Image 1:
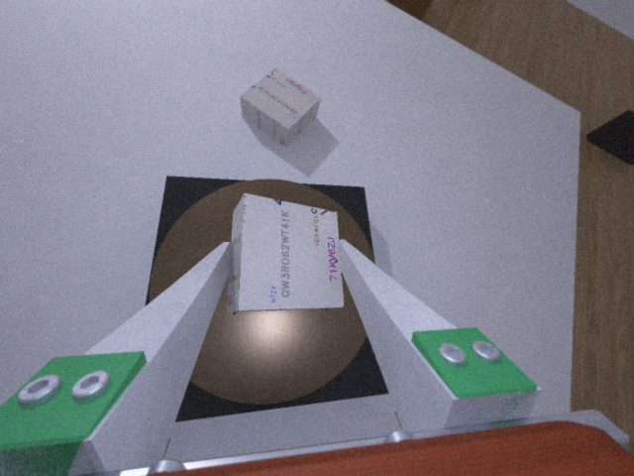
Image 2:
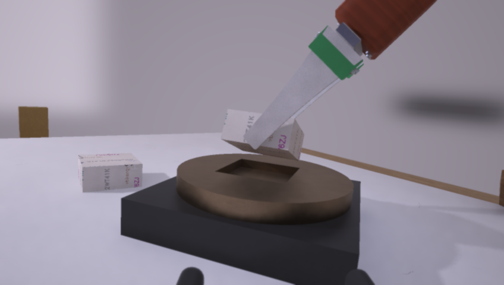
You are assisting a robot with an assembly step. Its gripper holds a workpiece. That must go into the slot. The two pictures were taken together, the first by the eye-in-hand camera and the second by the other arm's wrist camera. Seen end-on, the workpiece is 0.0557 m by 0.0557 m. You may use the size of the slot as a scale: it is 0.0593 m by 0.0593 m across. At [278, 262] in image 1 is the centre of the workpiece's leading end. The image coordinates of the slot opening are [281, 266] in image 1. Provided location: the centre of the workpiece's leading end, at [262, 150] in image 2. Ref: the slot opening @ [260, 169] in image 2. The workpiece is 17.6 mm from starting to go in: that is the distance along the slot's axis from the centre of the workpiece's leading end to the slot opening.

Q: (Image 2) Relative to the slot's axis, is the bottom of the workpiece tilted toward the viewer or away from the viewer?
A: toward
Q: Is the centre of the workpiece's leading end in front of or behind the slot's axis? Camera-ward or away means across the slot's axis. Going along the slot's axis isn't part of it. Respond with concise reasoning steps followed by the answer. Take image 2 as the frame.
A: Image 2: bottom at [262, 150], slot at [260, 169]
Image 1: bottom at [278, 262], slot at [281, 266]
Let g be the gap along the axis, d the offset away from image 2's camera, and s the offset to the right in image 2
s ≈ 0.5 mm
In image 2 it looks 16.2 mm out along the axis: 0.97 g + 0.25 d = 16.2
In image 1 it looks -2.7 mm across the axis (right is positive): 0.84 d + 0.54 s = -2.7
Solving: g = 17.6 mm, d = -3.5 mm
=> in front
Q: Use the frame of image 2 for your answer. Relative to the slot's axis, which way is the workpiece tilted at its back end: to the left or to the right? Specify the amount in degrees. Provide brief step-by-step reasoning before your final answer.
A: Bottom at [262, 150]
10 mm back along its center line: [264, 139]
If it were straight, that would be at [263, 139]
The difference has a component of 1.4 px to the right
At about 1.17 px/mm, that's 1.4 / 1.17 = 1.2 mm
Its back end leans asin(1.2 / 10) = 7° that way, so its bottom points to the left
=> 7 deg right
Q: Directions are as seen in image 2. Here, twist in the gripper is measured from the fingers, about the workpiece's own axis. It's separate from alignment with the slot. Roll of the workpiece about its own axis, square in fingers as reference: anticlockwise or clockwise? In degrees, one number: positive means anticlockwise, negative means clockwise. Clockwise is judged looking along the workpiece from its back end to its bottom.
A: -1
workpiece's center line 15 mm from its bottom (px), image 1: [288, 256]
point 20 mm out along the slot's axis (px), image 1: [283, 258]
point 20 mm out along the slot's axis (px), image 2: [262, 147]
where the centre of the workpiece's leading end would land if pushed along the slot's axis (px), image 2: [260, 170]
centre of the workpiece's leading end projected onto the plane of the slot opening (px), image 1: [276, 268]
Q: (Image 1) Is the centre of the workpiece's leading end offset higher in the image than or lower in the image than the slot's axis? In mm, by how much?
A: 1.7 mm lower
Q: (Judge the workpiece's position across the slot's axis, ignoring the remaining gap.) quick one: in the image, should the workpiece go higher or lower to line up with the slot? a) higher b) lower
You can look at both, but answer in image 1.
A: a
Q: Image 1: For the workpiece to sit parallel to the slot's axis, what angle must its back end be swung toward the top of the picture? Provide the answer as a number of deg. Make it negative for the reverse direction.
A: 1
